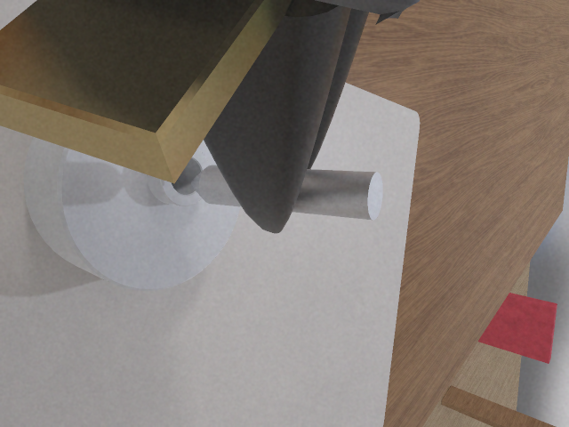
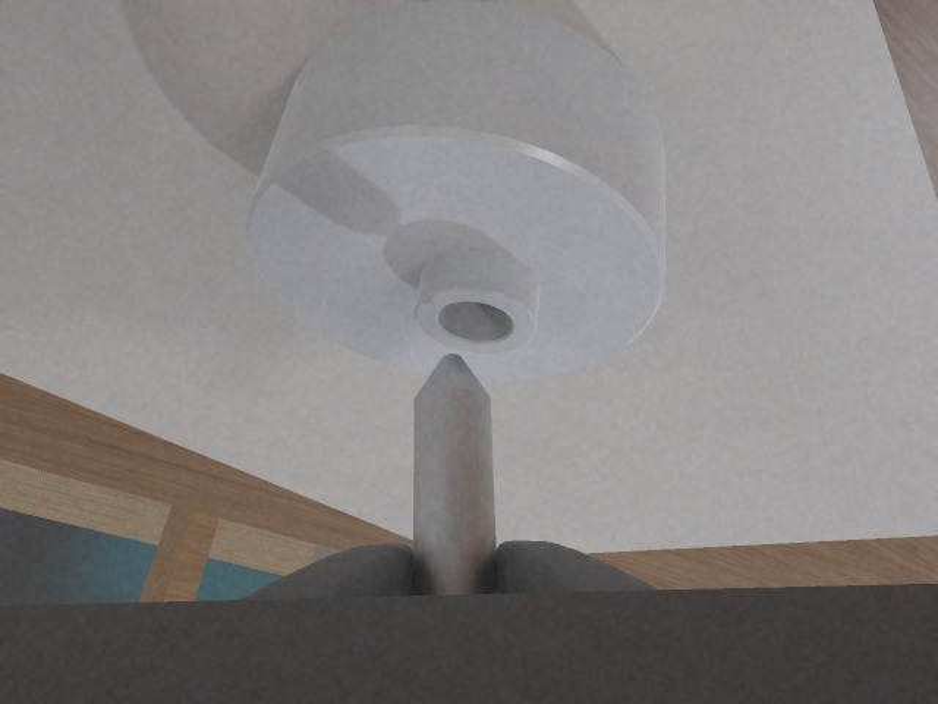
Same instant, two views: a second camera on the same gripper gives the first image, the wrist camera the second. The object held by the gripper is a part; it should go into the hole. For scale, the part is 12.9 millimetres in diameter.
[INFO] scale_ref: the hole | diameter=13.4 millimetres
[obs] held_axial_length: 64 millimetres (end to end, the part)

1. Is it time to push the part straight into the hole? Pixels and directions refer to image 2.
No. Tilt the part's back end 9° left and 6° toward the camera, pivoting on its tip. Shift the part 3.1 mm right. Then push it straight in.
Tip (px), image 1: (194,183)
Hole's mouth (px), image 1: (187,176)
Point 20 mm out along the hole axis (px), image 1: (224,180)
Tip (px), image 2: (451,357)
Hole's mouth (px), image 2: (474,323)
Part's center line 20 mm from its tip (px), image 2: (453,472)
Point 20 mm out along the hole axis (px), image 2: (459,426)
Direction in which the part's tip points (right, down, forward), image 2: [-0.02, -0.93, 0.37]
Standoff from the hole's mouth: 7.6 mm
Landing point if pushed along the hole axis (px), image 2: (457,320)
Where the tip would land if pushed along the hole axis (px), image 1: (181,181)
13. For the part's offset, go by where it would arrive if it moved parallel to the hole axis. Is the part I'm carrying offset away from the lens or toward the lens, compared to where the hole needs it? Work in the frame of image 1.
It's offset toward the lens.
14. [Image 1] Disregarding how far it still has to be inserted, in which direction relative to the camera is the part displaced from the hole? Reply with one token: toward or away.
toward
